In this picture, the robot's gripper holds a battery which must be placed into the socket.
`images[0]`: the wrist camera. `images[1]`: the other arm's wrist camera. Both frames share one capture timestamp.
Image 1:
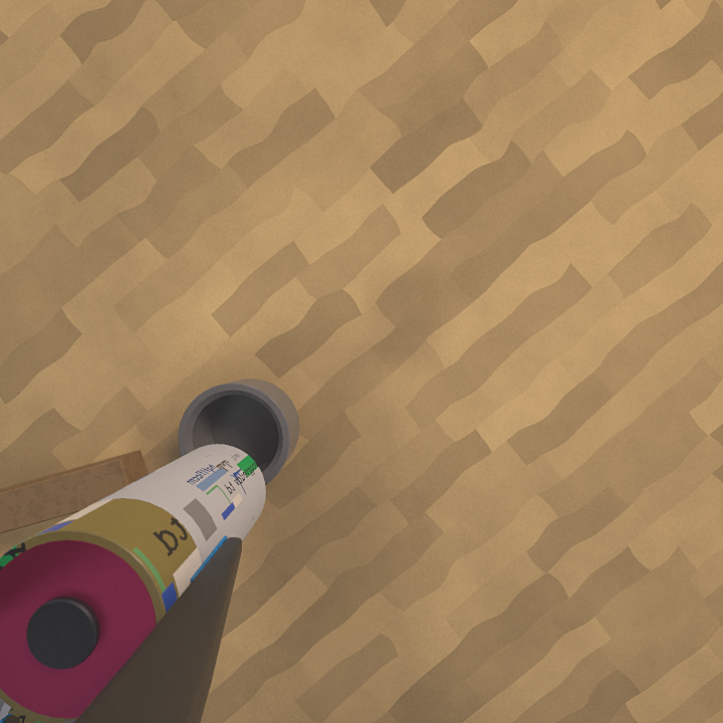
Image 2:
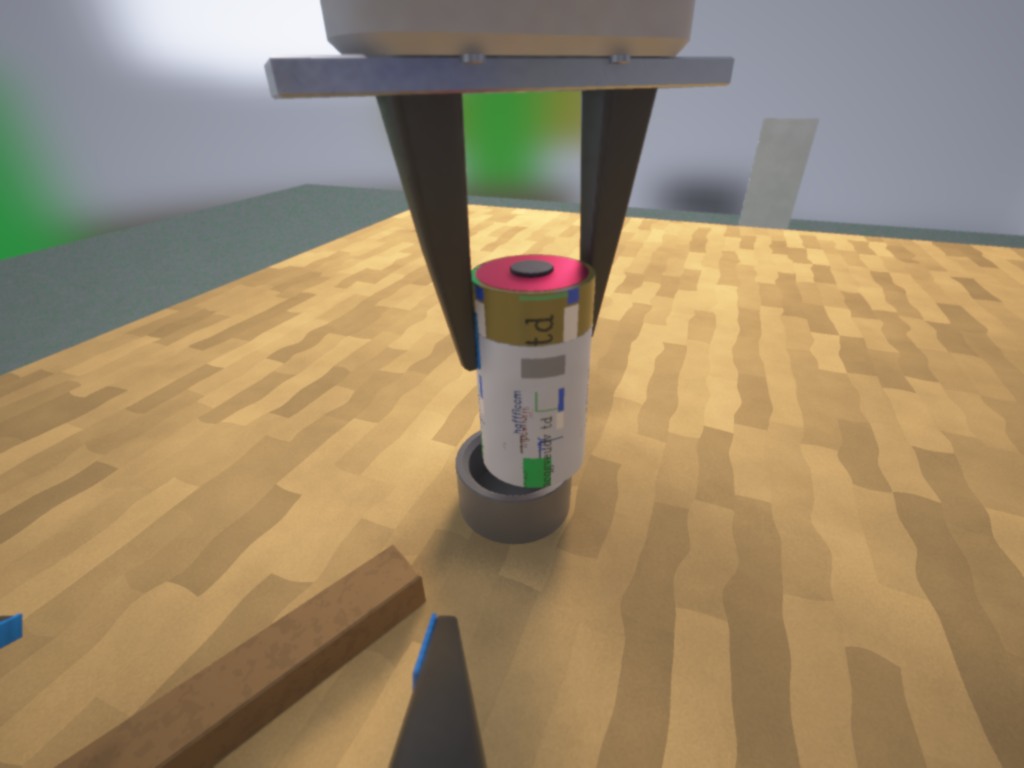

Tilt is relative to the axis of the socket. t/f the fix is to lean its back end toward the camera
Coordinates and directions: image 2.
true

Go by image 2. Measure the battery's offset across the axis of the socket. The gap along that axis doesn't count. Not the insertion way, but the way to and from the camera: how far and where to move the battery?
13 mm farther from the camera

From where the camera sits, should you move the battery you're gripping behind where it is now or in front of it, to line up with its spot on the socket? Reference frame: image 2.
Behind

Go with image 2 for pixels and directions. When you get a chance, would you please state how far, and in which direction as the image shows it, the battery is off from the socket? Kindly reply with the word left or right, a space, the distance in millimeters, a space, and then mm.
right 7 mm

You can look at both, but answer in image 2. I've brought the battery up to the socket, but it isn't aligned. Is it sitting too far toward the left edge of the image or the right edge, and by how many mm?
The right edge, 7 mm
